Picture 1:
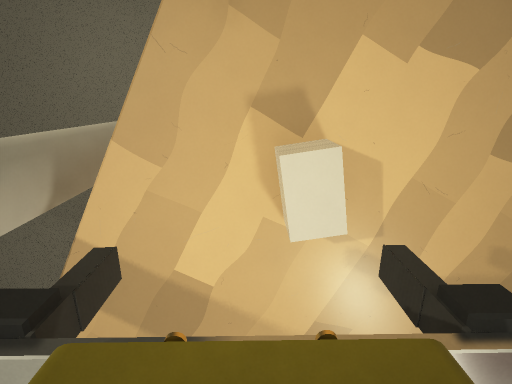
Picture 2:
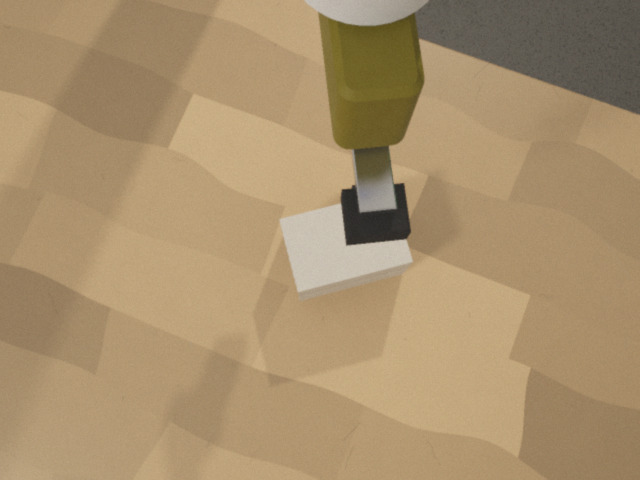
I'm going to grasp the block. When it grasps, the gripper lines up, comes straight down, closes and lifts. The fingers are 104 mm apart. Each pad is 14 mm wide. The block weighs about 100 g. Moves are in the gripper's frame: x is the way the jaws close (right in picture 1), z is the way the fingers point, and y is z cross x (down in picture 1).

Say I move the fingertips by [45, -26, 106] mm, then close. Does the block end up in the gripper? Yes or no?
Yes

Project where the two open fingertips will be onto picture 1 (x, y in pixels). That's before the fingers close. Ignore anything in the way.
[241, 152] and [384, 152]
